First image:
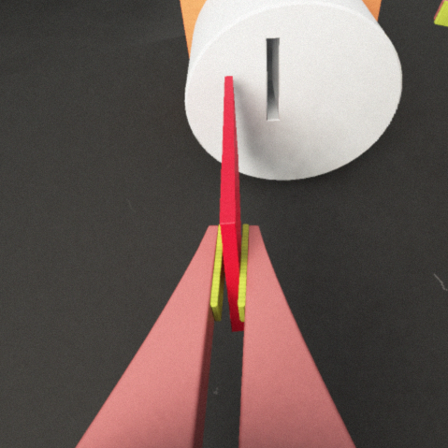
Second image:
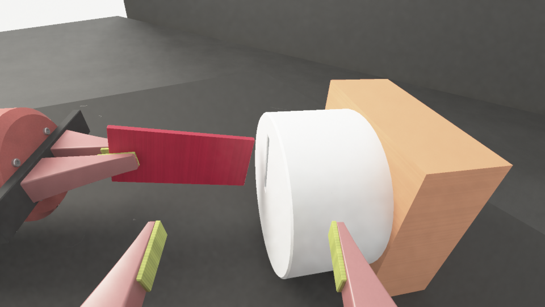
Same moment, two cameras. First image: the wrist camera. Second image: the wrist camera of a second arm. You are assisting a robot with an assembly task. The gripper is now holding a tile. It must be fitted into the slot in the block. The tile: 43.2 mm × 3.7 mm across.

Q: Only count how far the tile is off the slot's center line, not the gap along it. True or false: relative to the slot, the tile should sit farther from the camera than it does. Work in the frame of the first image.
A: False
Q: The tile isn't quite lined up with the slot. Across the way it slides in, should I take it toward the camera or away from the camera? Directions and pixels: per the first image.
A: toward
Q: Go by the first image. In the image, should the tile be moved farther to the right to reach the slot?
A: Yes
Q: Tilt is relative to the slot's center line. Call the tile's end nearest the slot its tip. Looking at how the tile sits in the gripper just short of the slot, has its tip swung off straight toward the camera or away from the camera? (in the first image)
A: Its tip has swung 10° away from the camera.
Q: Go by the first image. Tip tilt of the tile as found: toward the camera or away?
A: As found, the tip is tilted 10° away from the camera.
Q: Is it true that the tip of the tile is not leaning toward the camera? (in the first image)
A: Yes
